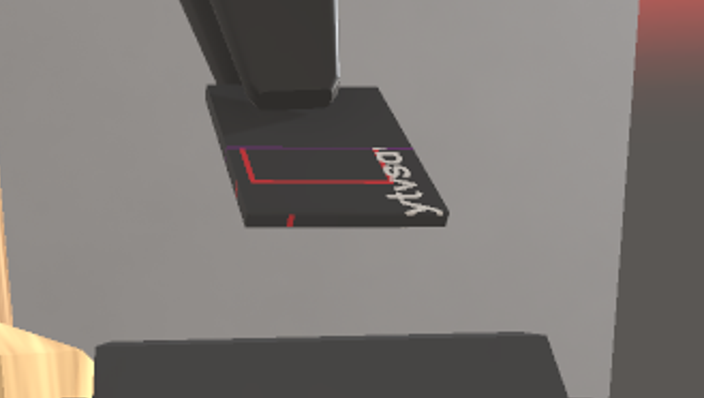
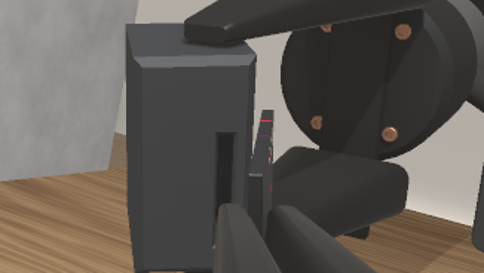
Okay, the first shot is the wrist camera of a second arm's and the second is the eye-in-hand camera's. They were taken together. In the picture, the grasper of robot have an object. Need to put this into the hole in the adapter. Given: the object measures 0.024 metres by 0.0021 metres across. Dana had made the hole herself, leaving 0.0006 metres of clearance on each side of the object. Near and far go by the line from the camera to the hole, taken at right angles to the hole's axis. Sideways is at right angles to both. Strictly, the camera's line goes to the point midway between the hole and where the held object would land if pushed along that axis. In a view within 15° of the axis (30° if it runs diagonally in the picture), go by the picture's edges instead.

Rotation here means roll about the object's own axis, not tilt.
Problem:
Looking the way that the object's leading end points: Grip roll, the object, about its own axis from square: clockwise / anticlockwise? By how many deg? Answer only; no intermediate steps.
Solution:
anticlockwise, 5°

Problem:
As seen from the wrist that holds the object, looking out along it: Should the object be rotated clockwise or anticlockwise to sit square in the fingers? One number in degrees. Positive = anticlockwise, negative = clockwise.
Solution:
-5
